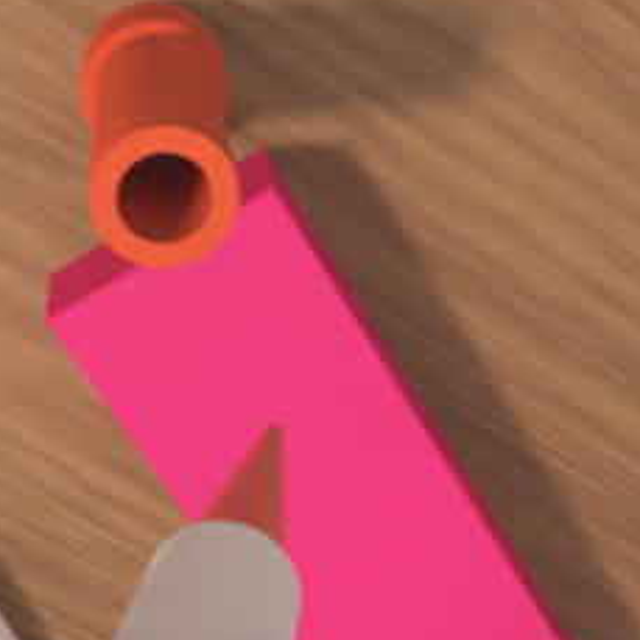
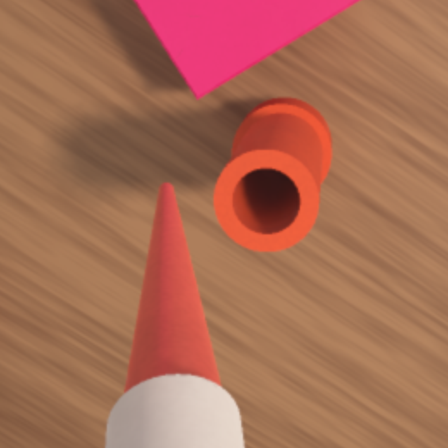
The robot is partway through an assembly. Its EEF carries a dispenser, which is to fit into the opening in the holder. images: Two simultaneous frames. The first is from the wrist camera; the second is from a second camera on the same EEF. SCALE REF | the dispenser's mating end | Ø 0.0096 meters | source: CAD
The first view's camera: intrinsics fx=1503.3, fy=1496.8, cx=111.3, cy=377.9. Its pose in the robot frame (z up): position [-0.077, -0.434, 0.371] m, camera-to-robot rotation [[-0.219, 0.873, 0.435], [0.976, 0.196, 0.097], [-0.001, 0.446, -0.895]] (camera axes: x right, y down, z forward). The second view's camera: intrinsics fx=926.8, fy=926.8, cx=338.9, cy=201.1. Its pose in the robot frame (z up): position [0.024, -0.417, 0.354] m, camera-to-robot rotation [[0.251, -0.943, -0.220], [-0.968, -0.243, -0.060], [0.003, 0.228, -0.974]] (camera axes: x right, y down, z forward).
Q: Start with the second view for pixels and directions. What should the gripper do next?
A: Swing the dispenser's tail end 10.1° to the left and 13.7° toward the top of the picture, pivoting on its tip. Shift the dispenser 10.1 mm to the right and 11.4 mm toward the bottom of the picture. Then guide it straight in.
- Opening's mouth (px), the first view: (164, 198)
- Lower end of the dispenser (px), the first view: (274, 431)
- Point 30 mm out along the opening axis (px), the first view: (172, 291)
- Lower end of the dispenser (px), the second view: (166, 189)
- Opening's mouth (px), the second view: (266, 201)
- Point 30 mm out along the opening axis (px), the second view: (251, 247)
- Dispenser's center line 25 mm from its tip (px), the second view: (169, 288)
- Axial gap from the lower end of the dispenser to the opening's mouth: 41.6 mm
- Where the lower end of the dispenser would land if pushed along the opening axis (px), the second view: (208, 138)
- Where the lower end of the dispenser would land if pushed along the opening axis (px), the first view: (243, 279)
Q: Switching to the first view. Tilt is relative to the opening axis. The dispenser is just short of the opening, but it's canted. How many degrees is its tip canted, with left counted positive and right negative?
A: -8.2°
